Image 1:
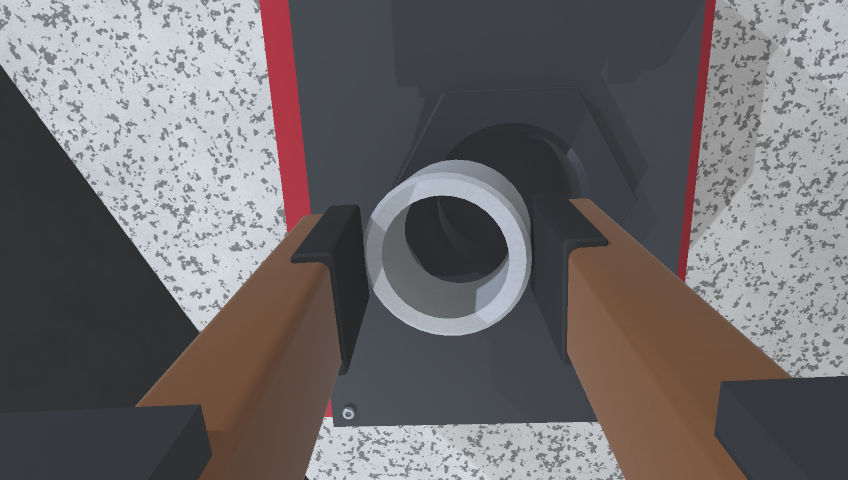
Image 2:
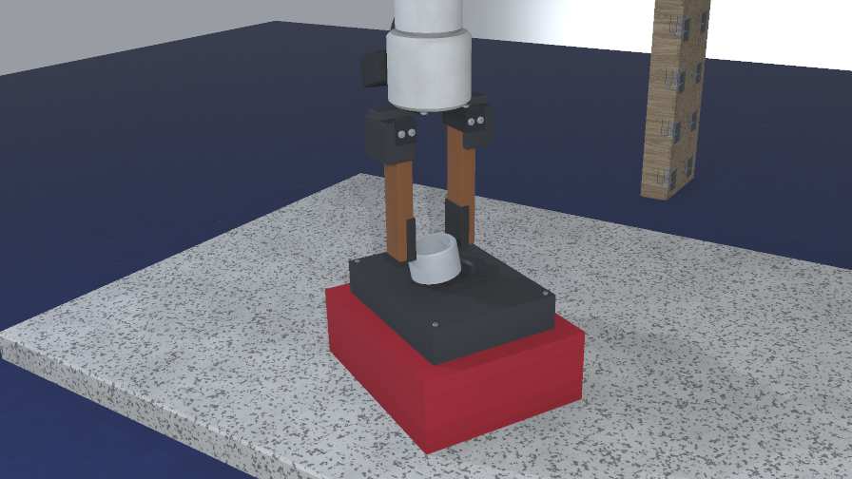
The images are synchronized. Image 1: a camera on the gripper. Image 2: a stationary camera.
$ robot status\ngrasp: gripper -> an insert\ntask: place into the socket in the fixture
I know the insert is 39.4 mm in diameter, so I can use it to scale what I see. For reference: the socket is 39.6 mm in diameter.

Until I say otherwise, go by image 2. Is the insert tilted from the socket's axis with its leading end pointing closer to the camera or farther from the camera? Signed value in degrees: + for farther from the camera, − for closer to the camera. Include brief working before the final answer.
If it were straight, the insert would be seen about 65° from end-on
It's seen about 63° from end-on
Its tail end leans 65 - 63 = 2° closer to the camera, so its leading end points farther from the camera
=> 2

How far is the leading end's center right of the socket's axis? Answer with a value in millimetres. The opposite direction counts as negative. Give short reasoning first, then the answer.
Leading end at (436, 271), socket at (448, 268)
Gap along the axis ≈ 3.3 mm
Pushed straight in, it lands at (436, 275)
Its miss has a component of 12.0 px left
Scale that way ≈ 1.28 px/mm
Offset = 12.0 / 1.28 = 9.4 mm
=> -9.4

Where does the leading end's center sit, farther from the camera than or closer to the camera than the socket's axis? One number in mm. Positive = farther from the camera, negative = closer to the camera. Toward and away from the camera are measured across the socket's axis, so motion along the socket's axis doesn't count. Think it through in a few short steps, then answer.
Image 2: leading end at (436, 271), socket at (448, 268)
Image 1: leading end at (457, 232), socket at (509, 203)
Let g be the gap along the axis, d the offset away from image 2's camera, and s the offset to the right in image 2
s ≈ -9.4 mm
In image 2 it looks -2.4 mm out along the axis: 0.91 g + 0.41 d = -2.4
In image 1 it looks -16.0 mm across the axis (right is positive): 0.86 d + 0.52 s = -16.0
Solving: g = 3.2 mm, d = -12.9 mm
=> -12.9

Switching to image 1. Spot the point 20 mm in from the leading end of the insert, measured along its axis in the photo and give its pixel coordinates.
(447, 253)

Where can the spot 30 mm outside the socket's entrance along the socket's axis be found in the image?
(527, 234)

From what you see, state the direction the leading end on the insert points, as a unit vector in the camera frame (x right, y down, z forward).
[0.18, -0.26, 0.95]

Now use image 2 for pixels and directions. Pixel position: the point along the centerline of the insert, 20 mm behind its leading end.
(431, 249)

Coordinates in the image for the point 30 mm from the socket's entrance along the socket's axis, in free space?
(447, 233)

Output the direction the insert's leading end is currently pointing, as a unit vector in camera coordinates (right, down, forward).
[0.18, 0.89, 0.42]

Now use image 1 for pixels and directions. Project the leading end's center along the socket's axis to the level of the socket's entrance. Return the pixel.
(457, 228)
